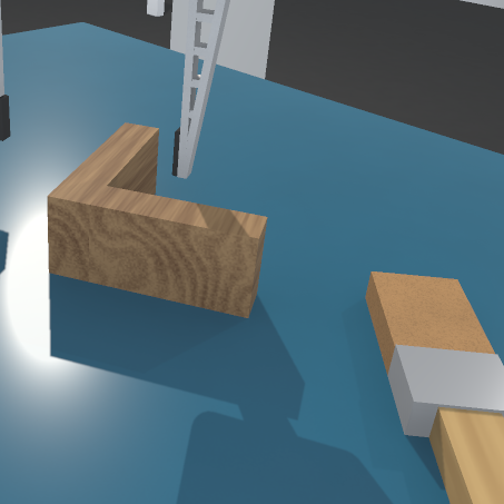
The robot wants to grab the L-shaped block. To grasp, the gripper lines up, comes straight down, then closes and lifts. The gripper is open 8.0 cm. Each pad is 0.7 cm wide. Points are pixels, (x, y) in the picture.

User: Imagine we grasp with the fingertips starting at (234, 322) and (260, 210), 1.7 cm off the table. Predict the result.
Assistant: It's held firmly, and lifts cleanly.
